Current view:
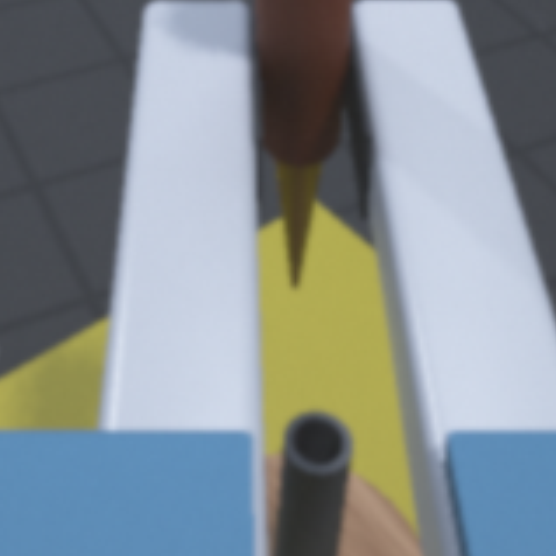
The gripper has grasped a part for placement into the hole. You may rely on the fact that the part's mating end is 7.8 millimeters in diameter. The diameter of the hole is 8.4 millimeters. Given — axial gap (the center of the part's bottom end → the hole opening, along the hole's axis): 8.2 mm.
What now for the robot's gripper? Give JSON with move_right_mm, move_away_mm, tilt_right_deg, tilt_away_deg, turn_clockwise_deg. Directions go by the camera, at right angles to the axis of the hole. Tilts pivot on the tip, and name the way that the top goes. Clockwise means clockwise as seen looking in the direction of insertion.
{"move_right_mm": 6.3, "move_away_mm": -23.9, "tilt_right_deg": 1, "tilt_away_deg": 18, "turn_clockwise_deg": 0}
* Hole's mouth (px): [318, 441]
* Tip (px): [294, 285]
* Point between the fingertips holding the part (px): [299, 38]
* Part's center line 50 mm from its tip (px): [299, 131]
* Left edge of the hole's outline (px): [291, 437]
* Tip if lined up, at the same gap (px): [321, 408]
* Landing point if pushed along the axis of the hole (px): [292, 317]
